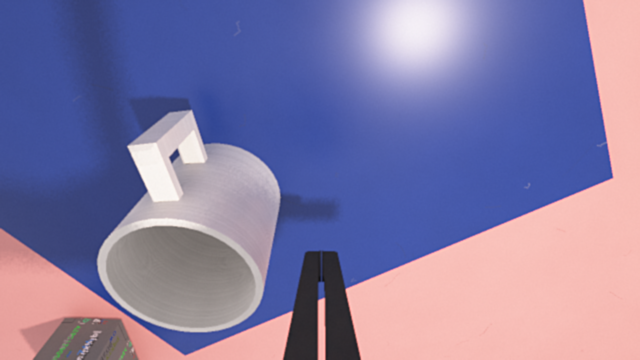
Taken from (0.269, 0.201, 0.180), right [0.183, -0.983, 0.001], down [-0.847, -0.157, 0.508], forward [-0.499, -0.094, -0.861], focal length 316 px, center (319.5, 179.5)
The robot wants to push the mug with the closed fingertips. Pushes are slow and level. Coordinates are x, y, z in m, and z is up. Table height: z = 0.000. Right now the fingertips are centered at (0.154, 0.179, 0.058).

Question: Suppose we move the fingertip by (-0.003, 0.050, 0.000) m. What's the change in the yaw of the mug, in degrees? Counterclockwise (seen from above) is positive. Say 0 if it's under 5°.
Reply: 0
